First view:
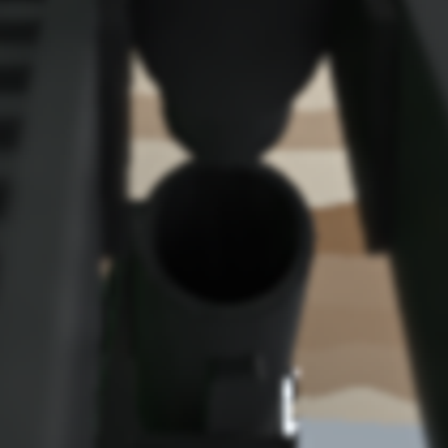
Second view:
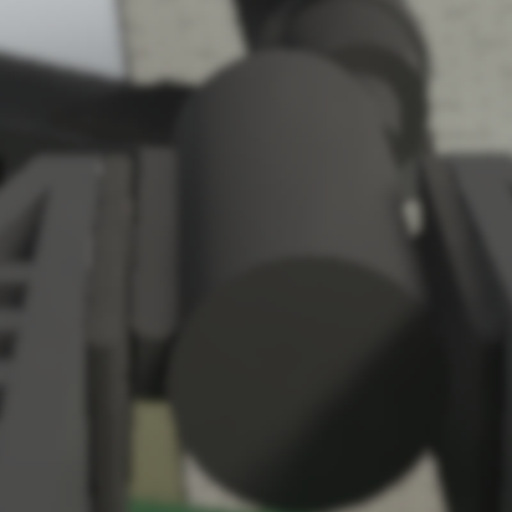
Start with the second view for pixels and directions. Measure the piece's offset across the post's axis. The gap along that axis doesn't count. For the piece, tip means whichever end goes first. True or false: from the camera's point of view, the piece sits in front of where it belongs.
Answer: True

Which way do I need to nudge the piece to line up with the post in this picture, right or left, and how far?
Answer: Right, 6.8 mm

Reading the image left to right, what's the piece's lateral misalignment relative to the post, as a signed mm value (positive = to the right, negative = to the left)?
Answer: -6.8 mm

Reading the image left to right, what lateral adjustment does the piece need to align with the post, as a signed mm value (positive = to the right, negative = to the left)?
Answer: +6.8 mm

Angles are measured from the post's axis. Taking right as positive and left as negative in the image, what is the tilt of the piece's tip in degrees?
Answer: 2°
